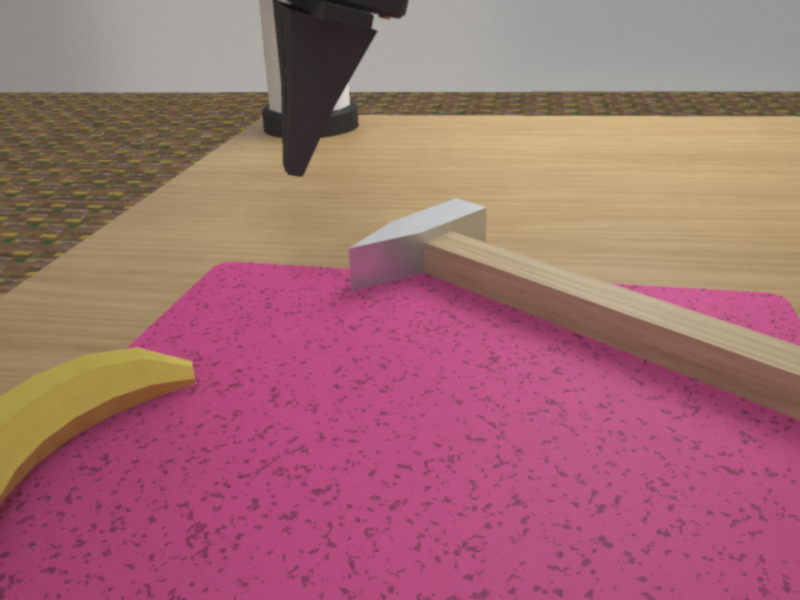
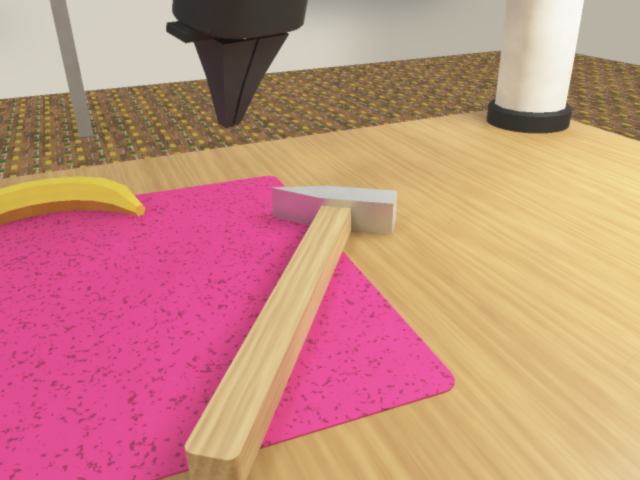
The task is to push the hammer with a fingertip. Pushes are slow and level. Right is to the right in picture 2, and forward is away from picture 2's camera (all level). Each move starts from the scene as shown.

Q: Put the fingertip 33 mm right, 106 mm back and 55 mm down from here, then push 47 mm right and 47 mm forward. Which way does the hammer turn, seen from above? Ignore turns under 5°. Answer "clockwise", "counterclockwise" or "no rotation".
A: counterclockwise

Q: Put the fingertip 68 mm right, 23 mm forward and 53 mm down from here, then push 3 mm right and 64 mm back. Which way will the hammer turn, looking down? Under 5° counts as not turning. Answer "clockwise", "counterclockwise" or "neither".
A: counterclockwise

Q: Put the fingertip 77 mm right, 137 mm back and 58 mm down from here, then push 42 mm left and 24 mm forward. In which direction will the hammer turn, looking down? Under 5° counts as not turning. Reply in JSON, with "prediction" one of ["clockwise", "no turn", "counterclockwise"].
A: {"prediction": "clockwise"}

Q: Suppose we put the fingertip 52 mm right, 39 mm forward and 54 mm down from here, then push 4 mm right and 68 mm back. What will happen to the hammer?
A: It slides, and turns counterclockwise by about 30° (seen from above).

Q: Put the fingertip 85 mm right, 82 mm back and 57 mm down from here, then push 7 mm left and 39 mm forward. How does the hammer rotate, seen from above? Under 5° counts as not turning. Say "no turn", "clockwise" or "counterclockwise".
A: clockwise

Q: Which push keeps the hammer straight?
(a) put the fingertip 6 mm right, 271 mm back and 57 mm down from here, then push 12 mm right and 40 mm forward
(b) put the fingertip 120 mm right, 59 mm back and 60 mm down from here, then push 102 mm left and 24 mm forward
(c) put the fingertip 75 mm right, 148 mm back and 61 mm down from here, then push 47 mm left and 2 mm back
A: (a)

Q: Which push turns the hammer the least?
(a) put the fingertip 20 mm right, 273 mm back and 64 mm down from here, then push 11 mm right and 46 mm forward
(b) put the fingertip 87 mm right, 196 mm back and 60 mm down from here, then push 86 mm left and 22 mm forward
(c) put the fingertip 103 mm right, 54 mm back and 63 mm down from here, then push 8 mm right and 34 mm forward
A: (a)

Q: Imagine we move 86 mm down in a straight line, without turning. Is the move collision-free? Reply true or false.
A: false
